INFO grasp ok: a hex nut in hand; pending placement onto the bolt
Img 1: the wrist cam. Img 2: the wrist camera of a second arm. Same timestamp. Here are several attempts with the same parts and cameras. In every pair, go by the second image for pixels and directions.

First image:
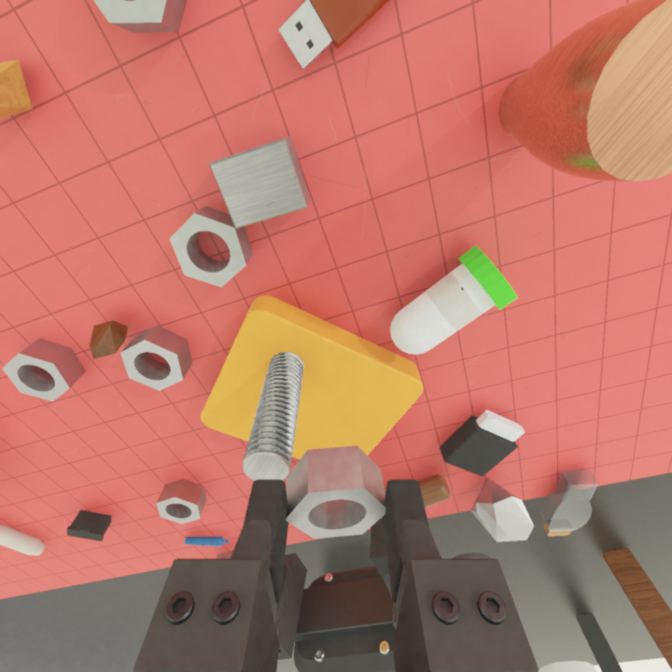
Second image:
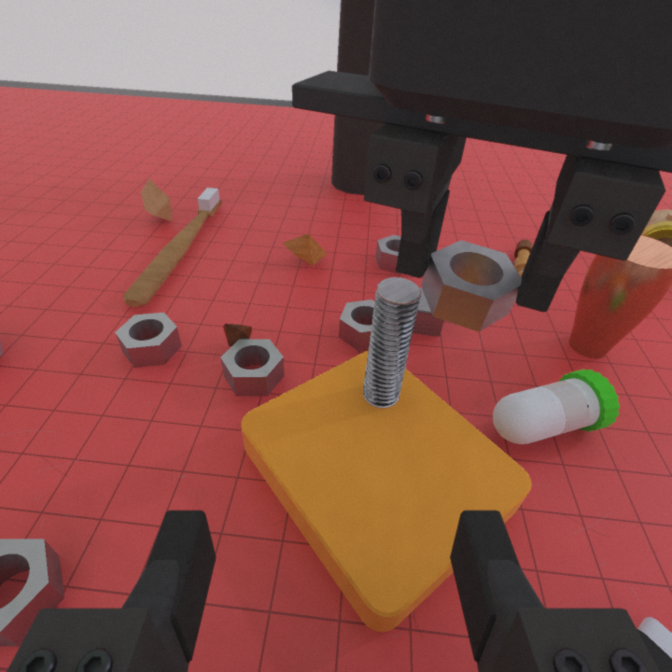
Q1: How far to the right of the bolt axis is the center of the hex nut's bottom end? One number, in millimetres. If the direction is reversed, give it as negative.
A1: +21.8

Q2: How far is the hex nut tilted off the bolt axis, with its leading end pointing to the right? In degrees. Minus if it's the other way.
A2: -3.8

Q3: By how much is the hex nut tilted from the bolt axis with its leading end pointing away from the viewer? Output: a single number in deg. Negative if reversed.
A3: +4.6

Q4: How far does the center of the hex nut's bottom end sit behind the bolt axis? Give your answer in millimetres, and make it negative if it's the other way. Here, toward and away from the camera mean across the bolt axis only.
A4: -1.7
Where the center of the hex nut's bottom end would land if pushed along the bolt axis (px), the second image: (461, 304)

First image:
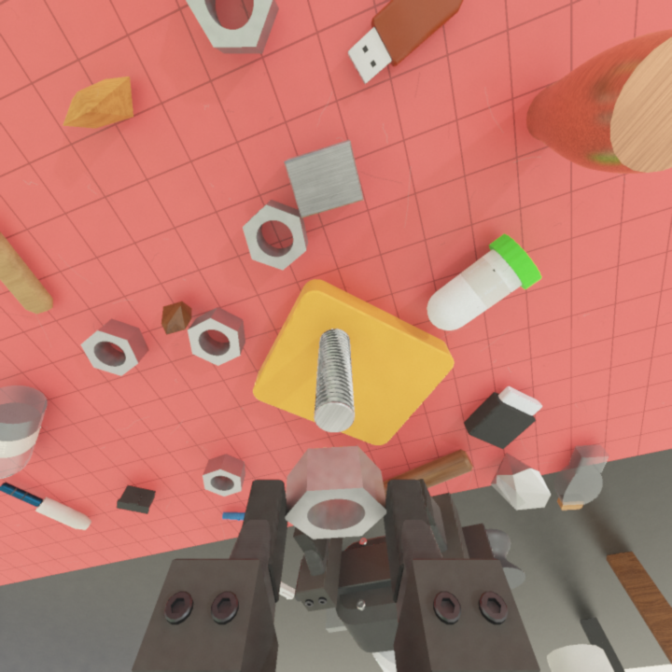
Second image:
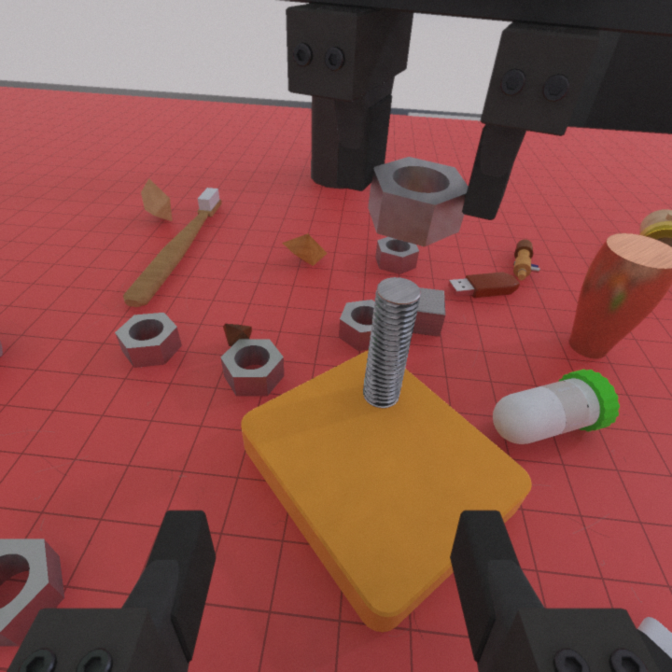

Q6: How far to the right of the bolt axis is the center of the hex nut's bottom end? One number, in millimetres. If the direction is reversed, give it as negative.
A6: +0.4

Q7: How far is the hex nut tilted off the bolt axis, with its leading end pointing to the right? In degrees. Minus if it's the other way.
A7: -1.9

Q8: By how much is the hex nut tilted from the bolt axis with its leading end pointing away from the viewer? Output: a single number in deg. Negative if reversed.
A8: +4.3

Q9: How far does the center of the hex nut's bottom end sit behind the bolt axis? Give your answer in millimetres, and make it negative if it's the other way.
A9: +1.6
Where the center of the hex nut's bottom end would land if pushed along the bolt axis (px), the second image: (400, 286)

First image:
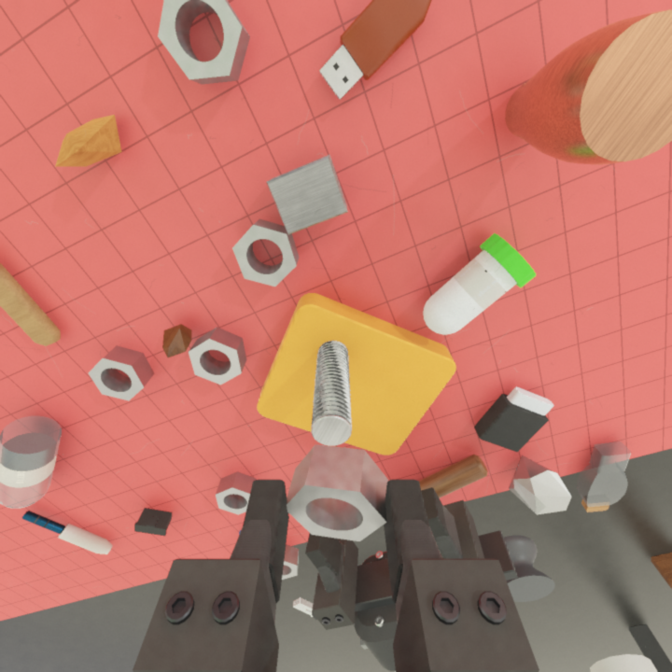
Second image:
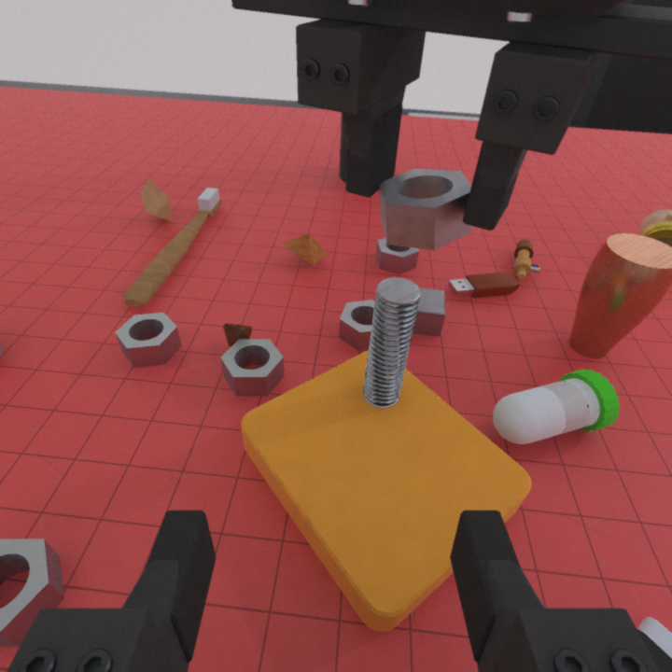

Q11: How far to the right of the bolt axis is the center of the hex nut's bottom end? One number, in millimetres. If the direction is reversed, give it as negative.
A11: +4.5

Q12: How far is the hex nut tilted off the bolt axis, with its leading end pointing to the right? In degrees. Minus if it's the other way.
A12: +9.8

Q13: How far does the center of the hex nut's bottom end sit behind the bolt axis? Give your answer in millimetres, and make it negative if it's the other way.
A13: +3.5
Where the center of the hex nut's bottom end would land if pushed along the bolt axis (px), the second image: (412, 285)
